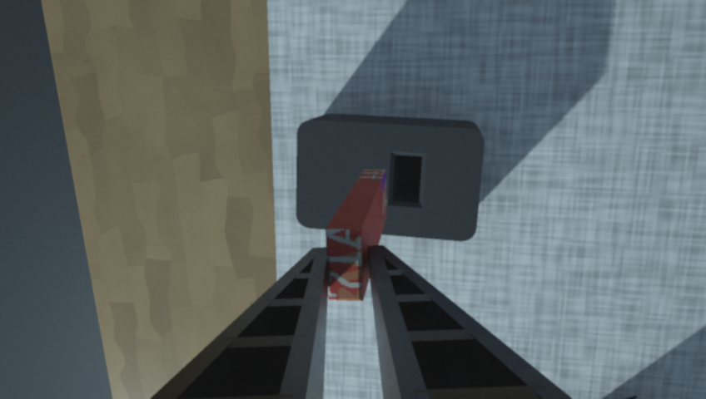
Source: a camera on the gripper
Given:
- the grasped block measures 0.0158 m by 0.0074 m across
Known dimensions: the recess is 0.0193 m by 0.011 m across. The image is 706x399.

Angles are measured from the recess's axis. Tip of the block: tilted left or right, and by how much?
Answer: Left by 2.5°
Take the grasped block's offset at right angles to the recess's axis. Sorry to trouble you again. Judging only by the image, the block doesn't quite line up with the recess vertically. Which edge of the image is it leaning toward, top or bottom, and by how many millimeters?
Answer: Top, 3 mm
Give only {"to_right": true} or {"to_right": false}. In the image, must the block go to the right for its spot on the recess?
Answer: {"to_right": true}
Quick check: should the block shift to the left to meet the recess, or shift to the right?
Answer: It should shift to the right.
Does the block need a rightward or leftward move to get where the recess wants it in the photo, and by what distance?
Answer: Rightward, 7 mm
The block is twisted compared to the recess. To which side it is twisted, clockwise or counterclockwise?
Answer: Counterclockwise
